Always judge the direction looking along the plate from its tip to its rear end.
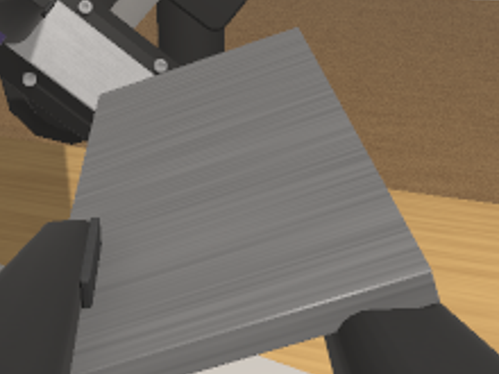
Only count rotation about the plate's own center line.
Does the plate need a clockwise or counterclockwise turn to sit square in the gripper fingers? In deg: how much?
counterclockwise, 18.1°

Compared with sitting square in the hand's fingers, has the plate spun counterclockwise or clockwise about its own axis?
clockwise
